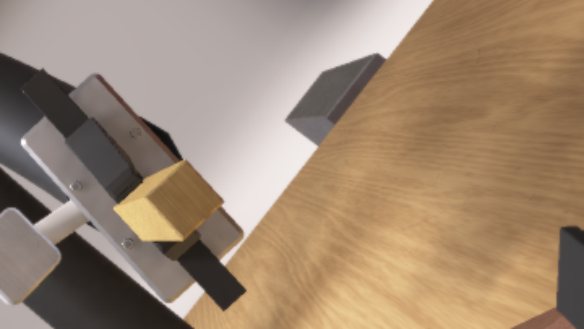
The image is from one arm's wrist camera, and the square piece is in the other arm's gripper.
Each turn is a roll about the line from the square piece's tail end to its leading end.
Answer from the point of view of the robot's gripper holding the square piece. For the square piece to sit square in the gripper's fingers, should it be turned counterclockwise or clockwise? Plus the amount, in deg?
0°
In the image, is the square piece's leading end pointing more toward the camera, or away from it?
toward
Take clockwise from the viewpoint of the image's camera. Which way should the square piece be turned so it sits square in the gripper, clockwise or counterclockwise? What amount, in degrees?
0°
